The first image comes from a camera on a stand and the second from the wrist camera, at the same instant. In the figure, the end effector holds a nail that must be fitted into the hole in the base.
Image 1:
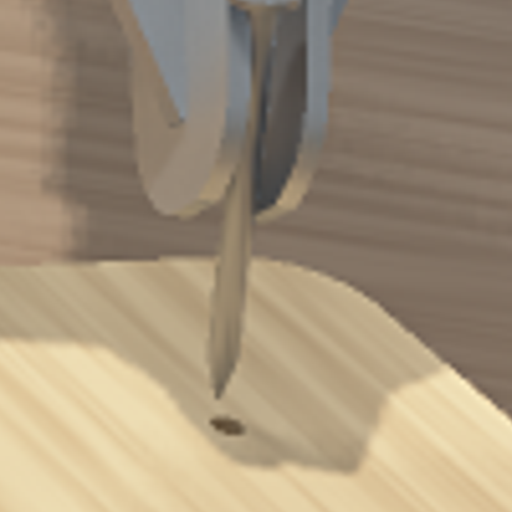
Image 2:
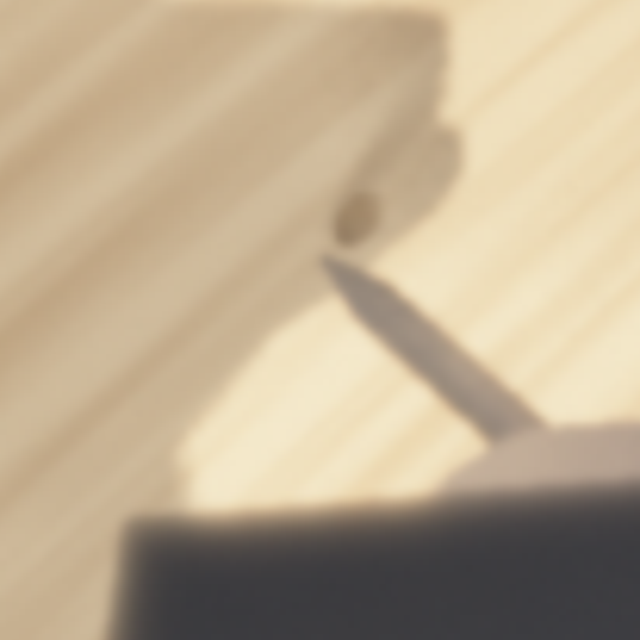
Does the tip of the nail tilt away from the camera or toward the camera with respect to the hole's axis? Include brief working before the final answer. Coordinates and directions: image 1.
If it were straight, the nail would be seen about 64° from end-on
It's seen about 60° from end-on
Its back end leans 64 - 60 = 4° toward the camera, so its tip points away from the camera
Final answer: Away
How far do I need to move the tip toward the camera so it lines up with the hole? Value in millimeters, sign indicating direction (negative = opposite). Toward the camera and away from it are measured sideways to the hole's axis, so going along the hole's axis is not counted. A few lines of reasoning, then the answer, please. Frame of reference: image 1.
Image 1: tip at x=218, y=398, hole at x=227, y=426
Image 2: tip at x=322, y=257, hole at x=358, y=219
Let g be the gap along the axis, d the offset away from image 1's camera, and s the offset to the right in image 1
s ≈ -1.6 mm
In image 1 it looks 2.3 mm out along the axis: 0.9 g + 0.44 d = 2.3
In image 2 it looks -0.4 mm out along the axis: 0.74 g - 0.58 d - 0.33 s = -0.4
Solving: g = 1.1 mm, d = 3.0 mm
Final answer: +3.0
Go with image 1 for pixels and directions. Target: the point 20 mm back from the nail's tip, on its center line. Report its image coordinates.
x=238, y=215
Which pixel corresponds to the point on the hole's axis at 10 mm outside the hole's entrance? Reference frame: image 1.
x=255, y=335
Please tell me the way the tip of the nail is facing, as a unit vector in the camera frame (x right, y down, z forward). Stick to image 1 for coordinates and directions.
[0.02, 0.86, 0.51]
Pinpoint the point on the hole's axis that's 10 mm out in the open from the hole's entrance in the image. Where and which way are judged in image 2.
x=470, y=297
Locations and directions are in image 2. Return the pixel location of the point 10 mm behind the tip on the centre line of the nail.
x=437, y=360
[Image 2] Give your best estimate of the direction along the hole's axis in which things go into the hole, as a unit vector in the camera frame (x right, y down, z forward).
[-0.70, -0.53, 0.48]
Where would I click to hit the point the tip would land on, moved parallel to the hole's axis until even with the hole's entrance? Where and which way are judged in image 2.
x=311, y=249
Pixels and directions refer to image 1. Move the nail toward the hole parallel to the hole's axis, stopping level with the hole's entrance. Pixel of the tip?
x=215, y=408
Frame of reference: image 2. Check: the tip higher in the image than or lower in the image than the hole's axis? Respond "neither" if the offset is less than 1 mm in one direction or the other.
Lower
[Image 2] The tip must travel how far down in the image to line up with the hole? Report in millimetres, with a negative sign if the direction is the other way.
-2.9
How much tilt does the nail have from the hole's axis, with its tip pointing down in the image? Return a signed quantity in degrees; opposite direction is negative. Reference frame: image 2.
-5
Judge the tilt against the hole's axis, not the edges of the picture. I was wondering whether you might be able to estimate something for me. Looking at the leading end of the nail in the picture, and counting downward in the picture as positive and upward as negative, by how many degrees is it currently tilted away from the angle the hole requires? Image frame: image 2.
-5°
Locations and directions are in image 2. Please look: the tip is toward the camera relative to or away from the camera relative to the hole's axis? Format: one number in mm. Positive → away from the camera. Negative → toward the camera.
-1.8
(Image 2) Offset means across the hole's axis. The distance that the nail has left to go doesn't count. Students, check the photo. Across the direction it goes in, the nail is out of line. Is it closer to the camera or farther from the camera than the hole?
Closer
